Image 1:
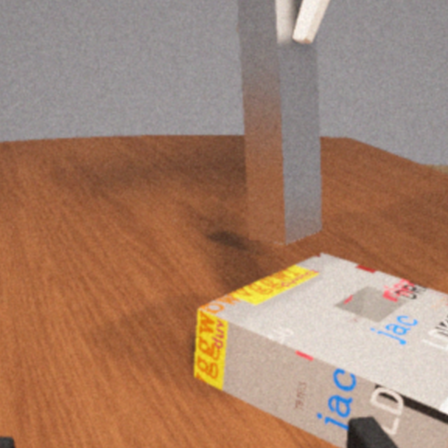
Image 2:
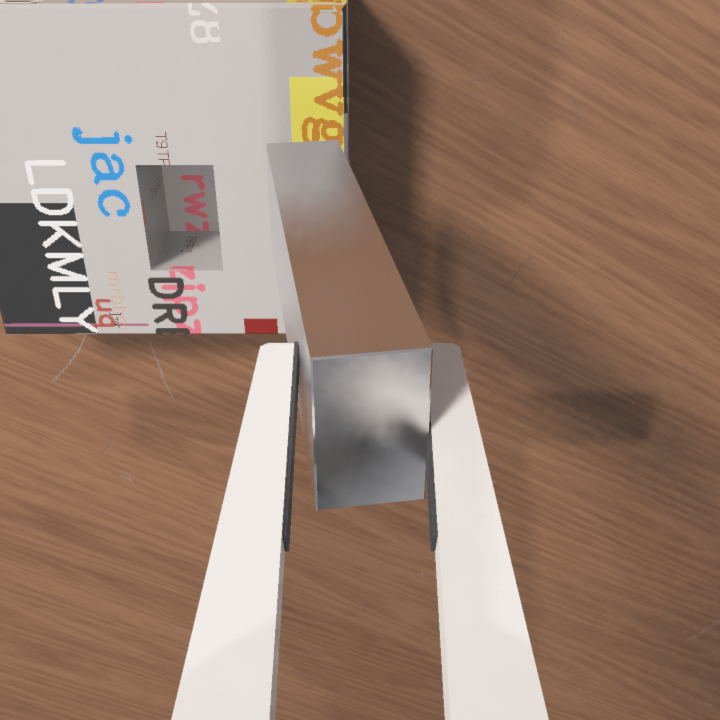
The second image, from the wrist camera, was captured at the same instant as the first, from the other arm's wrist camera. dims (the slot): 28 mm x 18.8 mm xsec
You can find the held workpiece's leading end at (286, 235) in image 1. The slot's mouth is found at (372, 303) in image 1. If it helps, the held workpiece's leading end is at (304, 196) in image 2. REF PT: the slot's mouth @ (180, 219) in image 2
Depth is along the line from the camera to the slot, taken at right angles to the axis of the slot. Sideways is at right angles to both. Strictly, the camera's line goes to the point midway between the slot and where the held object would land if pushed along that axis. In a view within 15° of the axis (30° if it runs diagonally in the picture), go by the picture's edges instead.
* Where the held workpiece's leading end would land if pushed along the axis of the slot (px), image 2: (308, 166)
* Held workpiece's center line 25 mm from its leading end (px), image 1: (284, 167)
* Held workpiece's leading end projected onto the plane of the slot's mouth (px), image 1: (280, 286)
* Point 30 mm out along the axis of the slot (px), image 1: (386, 226)

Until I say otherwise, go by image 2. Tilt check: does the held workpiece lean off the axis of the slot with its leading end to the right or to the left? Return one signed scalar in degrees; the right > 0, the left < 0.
-8
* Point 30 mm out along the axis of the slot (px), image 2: (155, 272)
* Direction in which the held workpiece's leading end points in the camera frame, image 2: [-0.16, -0.52, 0.84]
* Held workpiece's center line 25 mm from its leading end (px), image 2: (316, 242)
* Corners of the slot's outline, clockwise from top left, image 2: (135, 164), (213, 164), (223, 270), (150, 270)

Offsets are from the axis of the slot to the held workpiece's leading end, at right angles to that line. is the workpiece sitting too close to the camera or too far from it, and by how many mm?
too close to the camera, 24.5 mm

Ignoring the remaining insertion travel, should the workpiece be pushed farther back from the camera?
Yes.
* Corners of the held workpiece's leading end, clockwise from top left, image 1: (249, 239), (287, 226), (321, 230), (285, 244)
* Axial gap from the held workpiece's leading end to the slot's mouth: 20.4 mm

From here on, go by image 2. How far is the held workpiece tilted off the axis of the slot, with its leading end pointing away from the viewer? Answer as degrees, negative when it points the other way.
4

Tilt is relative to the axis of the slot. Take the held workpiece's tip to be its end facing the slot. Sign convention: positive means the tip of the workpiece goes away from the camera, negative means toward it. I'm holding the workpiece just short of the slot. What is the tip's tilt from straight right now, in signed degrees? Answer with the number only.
4

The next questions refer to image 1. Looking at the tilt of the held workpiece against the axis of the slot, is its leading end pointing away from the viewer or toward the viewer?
Toward
